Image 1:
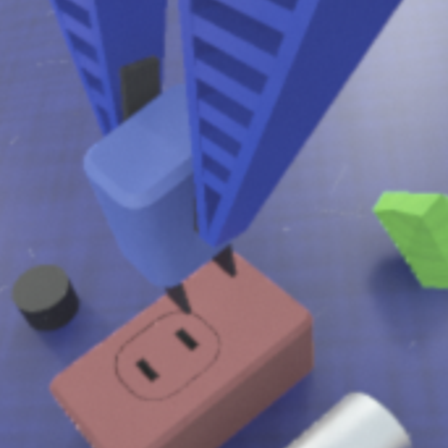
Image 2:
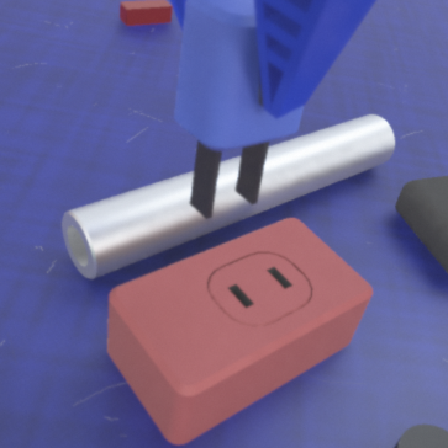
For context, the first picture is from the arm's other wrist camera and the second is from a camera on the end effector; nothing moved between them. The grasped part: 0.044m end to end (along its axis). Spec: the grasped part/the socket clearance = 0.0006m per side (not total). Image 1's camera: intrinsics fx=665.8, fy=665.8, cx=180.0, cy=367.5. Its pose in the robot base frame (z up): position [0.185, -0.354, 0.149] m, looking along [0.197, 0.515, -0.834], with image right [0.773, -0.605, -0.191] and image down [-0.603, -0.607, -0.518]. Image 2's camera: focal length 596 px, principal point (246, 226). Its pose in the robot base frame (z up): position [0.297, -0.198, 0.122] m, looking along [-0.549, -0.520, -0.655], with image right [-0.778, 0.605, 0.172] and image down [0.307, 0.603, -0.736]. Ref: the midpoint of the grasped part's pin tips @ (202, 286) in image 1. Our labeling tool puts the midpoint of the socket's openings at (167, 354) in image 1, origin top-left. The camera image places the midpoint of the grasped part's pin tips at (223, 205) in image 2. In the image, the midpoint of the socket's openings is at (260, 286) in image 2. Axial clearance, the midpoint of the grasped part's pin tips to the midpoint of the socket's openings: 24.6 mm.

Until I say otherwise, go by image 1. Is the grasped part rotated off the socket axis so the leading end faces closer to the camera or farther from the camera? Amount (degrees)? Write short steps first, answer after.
Leading end at (202, 286)
30 mm back along its center line: (176, 196)
If it were straight, that would be at (175, 181)
The difference has a component of 13.5 px closer to the camera
At about 3.95 px/mm, that's 13.5 / 3.95 = 3.4 mm
Its top leans asin(3.4 / 30) = 7° that way, so its leading end points farther from the camera
Answer: 7° farther
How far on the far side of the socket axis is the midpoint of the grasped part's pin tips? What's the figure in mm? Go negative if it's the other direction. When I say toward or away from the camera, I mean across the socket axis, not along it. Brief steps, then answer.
Image 1: leading end at (202, 286), socket at (167, 354)
Image 2: leading end at (223, 205), socket at (260, 286)
Let g be the gap along the axis, d the offset away from image 1's camera, and s the offset to the right in image 1
s ≈ 12.6 mm
In image 1 it looks 10.7 mm out along the axis: 0.57 g + 0.82 d - 0.05 s = 10.7
In image 2 it looks 15.1 mm out along the axis: 0.69 g - 0.64 d - 0.32 s = 15.1
Solving: g = 24.7 mm, d = -3.3 mm
Answer: -3.3
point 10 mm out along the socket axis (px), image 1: (158, 331)
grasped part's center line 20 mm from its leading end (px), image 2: (237, 123)
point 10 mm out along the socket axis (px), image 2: (268, 258)
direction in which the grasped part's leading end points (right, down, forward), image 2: [-0.16, 0.81, 0.56]
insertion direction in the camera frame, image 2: [-0.17, 0.74, 0.65]
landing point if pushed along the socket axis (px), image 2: (209, 280)
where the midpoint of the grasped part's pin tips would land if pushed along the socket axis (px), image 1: (219, 349)
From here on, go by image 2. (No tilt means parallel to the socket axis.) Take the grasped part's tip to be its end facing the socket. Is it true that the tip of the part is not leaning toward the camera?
No
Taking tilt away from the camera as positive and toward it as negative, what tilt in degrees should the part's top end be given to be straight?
-6°
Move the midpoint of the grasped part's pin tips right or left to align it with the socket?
right
